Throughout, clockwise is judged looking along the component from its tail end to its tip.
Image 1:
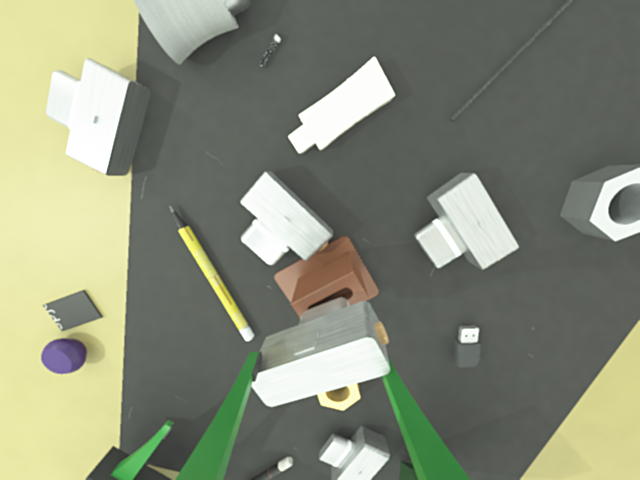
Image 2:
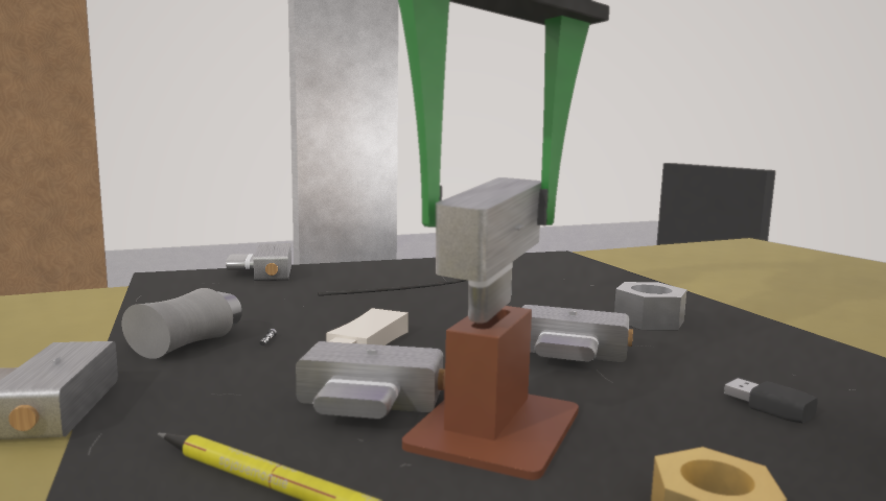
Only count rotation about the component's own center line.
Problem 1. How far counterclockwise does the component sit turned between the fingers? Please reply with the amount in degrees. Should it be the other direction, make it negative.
27
